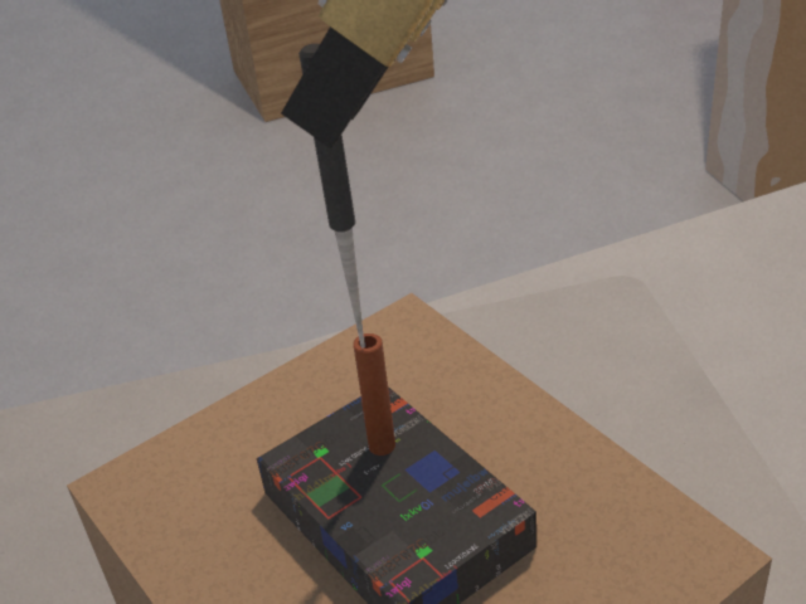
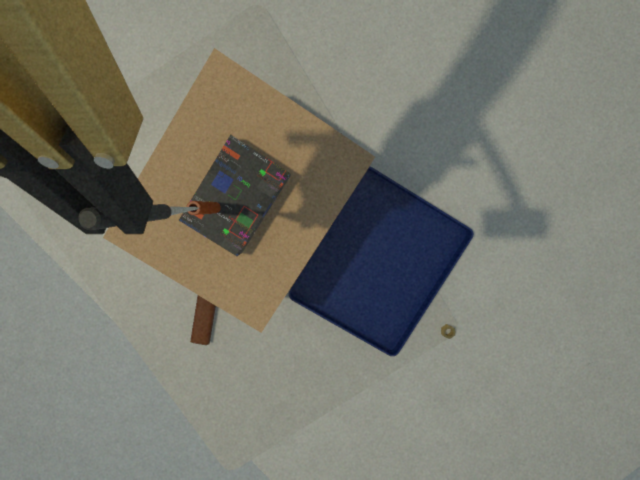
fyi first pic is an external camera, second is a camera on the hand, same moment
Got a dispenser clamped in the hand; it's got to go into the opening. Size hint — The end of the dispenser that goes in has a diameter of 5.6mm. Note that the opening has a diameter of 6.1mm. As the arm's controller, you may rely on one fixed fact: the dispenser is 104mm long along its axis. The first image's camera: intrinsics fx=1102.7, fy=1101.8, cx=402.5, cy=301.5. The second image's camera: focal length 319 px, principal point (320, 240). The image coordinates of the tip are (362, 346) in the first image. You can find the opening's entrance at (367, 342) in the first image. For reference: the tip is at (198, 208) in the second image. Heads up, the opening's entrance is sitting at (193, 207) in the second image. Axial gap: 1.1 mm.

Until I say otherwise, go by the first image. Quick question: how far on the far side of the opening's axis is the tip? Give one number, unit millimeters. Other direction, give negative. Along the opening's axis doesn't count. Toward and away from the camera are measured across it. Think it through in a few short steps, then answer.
The first image: tip at (362, 346), opening at (367, 342)
The second image: tip at (198, 208), opening at (193, 207)
Let g be the gap along the axis, d the offset away from the first image's camera, and s the offset to the right in the first image
s ≈ -1.7 mm
In the first image it looks -1.3 mm out along the axis: 0.75 g + 0.66 d = -1.3
In the second image it looks -3.1 mm out along the axis: 0.34 g + 0.85 d + 0.4 s = -3.1
Solving: g = 1.2 mm, d = -3.3 mm
Final answer: -3.3

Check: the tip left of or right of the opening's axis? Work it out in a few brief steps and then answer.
Tip at (362, 346), opening at (367, 342)
Gap along the axis ≈ 1.1 mm
Pushed straight in, it lands at (363, 349)
Its miss has a component of 5.3 px left
Scale that way ≈ 3.08 px/mm
Offset = 5.3 / 3.08 = 1.7 mm
Final answer: left

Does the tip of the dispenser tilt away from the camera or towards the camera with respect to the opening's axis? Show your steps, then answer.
Tip at (362, 346)
50 mm back along its center line: (341, 217)
If it were straight, that would be at (344, 220)
The difference has a component of 3.7 px away from the camera
At about 1.93 px/mm, that's 3.7 / 1.93 = 1.9 mm
Its tail end leans asin(1.9 / 50) = 2° that way, so its tip points towards the camera
Final answer: towards
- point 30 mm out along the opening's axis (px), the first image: (357, 269)
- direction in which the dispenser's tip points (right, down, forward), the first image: [0.11, 0.79, 0.60]
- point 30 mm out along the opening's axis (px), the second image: (174, 208)
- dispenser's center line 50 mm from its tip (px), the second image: (162, 211)
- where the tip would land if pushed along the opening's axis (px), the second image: (198, 208)
